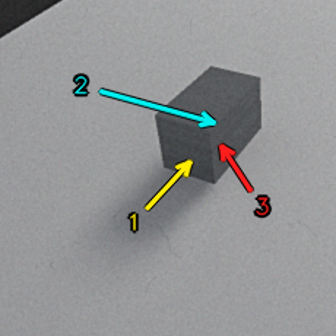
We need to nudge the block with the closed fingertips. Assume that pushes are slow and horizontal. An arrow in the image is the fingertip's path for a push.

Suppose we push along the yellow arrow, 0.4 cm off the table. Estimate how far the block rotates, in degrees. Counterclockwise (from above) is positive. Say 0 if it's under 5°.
0
